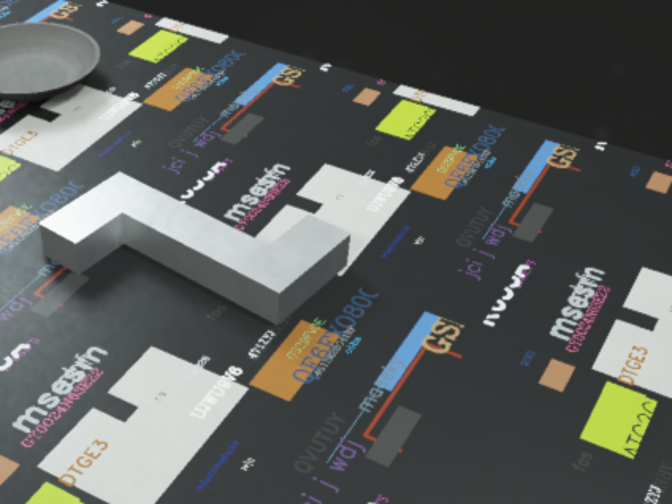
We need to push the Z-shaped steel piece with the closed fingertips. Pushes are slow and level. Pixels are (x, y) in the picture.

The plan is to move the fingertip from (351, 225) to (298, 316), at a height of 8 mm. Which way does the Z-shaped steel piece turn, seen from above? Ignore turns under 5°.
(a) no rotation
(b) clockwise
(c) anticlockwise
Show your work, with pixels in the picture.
In the picture, it goes mostly down.
The center of mass is at (194, 244). Projected to the push's height, it's at (194, 249).
The push's line passes right of the center of mass.
Pushing down, right of the center of mass, turns it clockwise.
Answer: b
